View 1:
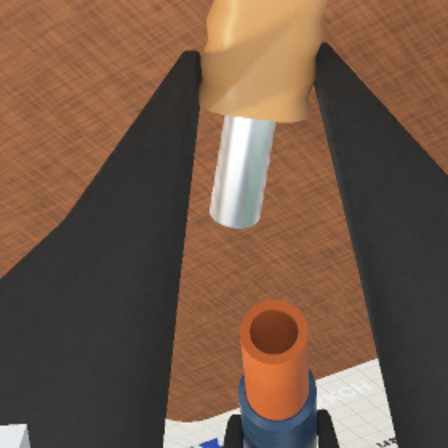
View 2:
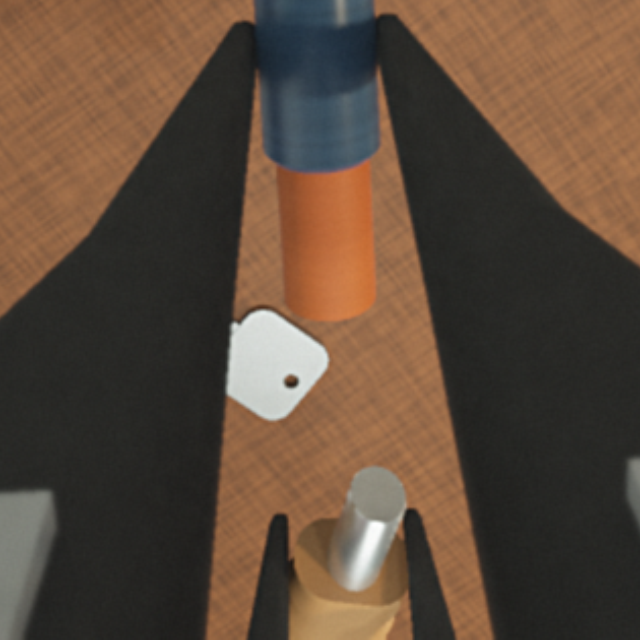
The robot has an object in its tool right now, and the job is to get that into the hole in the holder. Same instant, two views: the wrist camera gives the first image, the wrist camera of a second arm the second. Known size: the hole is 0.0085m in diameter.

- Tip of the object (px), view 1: [234, 215]
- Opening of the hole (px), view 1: [273, 331]
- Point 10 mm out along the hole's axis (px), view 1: [272, 298]
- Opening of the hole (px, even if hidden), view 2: [329, 295]
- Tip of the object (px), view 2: [378, 494]
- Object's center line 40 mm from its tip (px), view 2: [328, 627]
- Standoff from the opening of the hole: 30.5 mm
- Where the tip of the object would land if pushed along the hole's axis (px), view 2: [368, 286]
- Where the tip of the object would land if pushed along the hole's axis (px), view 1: [244, 324]
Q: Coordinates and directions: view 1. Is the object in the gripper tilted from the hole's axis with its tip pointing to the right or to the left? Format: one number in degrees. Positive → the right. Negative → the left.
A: -13
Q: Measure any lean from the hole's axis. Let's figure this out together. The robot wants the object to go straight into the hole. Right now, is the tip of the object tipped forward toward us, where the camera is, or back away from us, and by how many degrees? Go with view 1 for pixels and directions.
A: Forward toward us, 23 degrees.
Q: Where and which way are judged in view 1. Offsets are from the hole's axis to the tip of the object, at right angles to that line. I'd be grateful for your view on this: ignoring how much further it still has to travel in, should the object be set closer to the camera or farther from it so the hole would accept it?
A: closer
